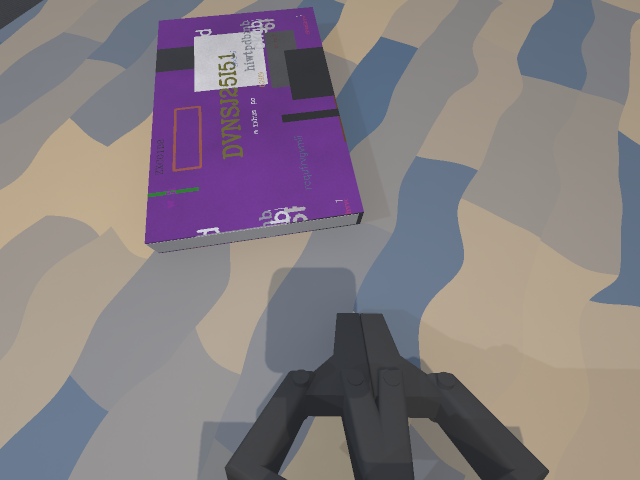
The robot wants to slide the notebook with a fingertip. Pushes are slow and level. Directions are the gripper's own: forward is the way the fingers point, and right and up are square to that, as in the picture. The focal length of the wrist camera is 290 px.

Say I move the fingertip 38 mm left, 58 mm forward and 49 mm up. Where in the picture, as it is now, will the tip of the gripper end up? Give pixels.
(273, 157)

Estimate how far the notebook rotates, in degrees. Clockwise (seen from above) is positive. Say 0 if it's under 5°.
0
